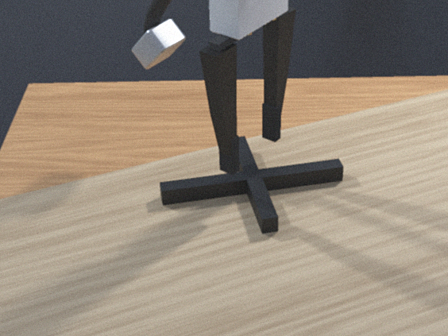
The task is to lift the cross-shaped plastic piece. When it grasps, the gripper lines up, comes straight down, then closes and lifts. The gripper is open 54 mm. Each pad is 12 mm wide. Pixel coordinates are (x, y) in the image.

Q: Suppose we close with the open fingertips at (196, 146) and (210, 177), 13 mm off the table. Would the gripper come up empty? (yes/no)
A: yes
